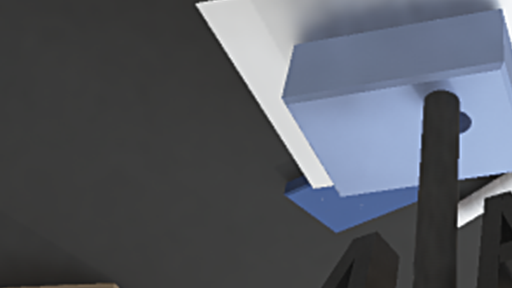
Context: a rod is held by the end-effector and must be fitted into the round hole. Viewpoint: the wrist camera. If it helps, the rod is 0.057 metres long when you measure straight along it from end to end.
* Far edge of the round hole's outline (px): [452, 134]
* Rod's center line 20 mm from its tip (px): [438, 193]

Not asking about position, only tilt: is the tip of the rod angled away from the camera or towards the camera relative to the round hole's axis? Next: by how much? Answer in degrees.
2° towards

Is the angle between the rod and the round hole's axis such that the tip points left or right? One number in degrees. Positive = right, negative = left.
0

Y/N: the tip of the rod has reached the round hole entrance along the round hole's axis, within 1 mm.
Yes
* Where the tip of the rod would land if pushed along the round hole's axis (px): [441, 101]
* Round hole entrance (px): [452, 122]

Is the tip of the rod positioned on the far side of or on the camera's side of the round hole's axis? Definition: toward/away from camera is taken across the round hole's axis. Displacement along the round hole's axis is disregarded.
Camera's side

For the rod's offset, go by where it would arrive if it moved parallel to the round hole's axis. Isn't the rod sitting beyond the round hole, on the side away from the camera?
No
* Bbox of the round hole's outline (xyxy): [434, 109, 471, 134]
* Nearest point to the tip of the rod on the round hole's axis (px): [452, 123]
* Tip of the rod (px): [441, 102]
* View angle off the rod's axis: 48°
